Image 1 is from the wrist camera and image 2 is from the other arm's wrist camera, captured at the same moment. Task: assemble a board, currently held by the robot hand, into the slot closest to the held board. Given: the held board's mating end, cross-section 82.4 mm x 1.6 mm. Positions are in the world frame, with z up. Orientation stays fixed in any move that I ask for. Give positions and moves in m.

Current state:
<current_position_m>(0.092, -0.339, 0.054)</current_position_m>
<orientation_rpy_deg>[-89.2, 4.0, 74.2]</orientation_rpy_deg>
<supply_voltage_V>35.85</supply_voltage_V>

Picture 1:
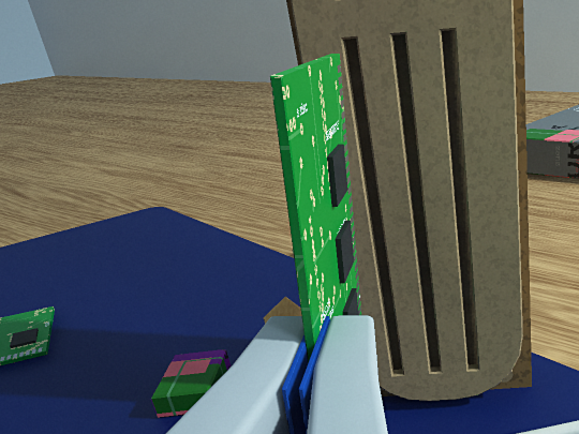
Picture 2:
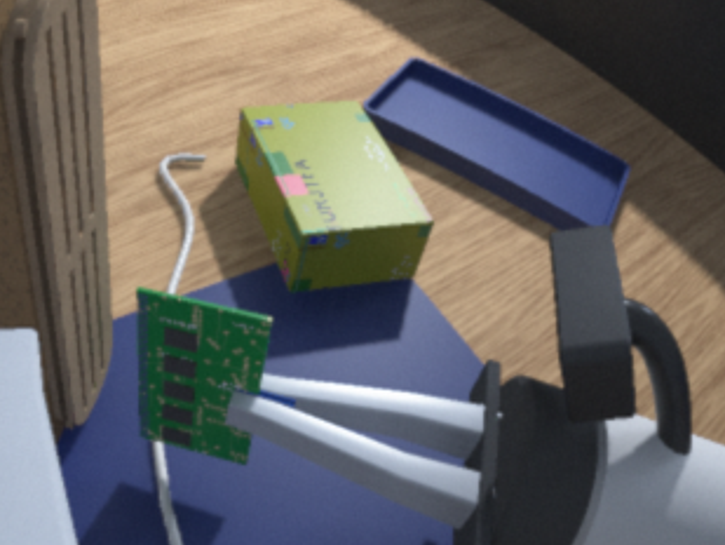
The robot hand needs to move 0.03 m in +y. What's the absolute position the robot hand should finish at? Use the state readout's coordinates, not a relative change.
(0.092, -0.309, 0.054)
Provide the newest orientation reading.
[-89.2, 4.0, 74.2]
